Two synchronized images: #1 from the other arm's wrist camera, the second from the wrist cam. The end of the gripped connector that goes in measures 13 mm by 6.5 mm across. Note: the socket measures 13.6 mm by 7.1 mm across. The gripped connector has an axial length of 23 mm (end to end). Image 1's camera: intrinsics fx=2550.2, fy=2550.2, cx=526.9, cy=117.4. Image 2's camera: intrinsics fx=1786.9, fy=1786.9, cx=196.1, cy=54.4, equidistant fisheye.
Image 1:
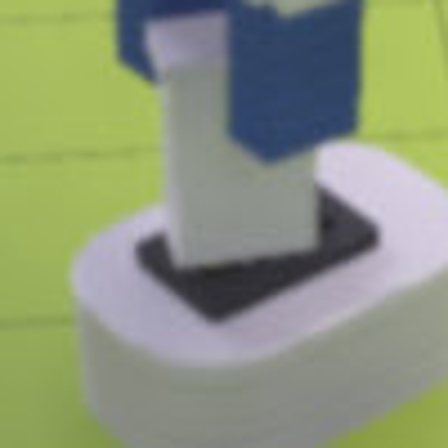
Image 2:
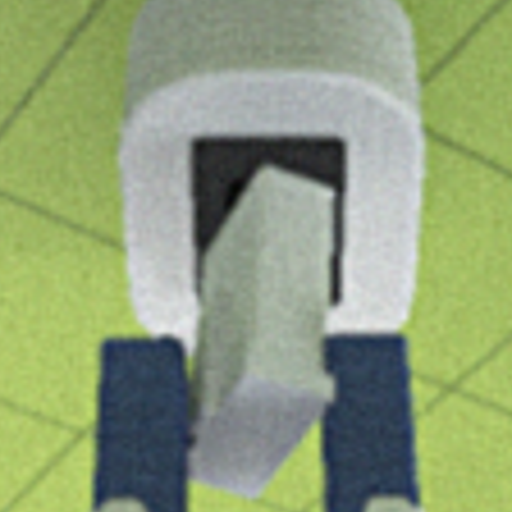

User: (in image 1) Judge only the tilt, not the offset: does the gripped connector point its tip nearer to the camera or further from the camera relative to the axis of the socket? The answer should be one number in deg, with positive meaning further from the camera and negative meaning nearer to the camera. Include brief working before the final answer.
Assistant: If it were straight, the gripped connector would be seen about 54° from end-on
It's seen about 52° from end-on
Its back end leans 54 - 52 = 2° nearer to the camera, so its tip points further from the camera
Final answer: 2
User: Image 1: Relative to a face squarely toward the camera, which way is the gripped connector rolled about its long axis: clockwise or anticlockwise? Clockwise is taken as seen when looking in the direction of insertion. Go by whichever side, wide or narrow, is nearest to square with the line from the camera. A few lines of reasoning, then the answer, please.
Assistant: Across its tip, its midline runs from (170, 249) to (310, 228)
Square to the camera, that would run from (169, 240) to (311, 236)
So it's rolled about 11° anticlockwise
Final answer: anticlockwise
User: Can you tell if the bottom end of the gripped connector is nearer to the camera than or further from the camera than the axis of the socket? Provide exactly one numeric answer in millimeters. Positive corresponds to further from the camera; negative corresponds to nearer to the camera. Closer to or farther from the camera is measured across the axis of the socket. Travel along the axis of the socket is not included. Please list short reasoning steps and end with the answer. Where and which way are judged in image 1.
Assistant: Image 1: tip at (240, 238), socket at (258, 236)
Image 2: tip at (267, 224), socket at (268, 234)
Let g be the gap along the axis, d the offset away from image 1's camera, and s the offset to the right in image 1
s ≈ -1.6 mm
In image 1 it looks -0.2 mm out along the axis: 0.81 g + 0.58 d = -0.2
In image 2 it looks -0.1 mm across the axis (right is positive): 0.83 d - 0.56 s = -0.1
Solving: g = 0.6 mm, d = -1.2 mm
Final answer: -1.2
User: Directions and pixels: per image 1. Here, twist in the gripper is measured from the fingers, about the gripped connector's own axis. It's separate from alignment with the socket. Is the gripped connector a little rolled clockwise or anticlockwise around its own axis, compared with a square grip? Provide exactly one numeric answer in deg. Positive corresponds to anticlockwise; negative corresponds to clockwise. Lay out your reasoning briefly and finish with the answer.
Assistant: Across its tip, its midline runs from (170, 249) to (310, 228)
Square in the fingers, that would run from (182, 265) to (297, 212)
So it's rolled about 24° clockwise
Final answer: -24
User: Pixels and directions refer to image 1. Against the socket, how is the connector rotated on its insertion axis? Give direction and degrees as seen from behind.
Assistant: Clockwise 24°
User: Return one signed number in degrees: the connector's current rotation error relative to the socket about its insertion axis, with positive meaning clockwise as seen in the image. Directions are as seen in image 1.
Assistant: 24
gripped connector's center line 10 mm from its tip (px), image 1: (239, 150)
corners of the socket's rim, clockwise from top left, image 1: (175, 246), (294, 192), (340, 225), (220, 281)
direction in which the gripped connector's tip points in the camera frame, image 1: [-0.05, 0.82, 0.58]
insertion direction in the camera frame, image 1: [-0.02, 0.84, 0.54]
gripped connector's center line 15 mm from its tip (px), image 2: (256, 362)
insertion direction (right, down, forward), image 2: [0.03, -0.66, 0.75]
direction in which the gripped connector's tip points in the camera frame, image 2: [0.08, -0.65, 0.75]
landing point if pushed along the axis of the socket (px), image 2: (267, 218)
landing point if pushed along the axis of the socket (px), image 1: (241, 244)
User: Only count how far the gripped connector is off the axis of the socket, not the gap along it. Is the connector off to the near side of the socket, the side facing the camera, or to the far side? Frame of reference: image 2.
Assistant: near
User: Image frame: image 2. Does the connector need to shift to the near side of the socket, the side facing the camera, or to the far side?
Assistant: far
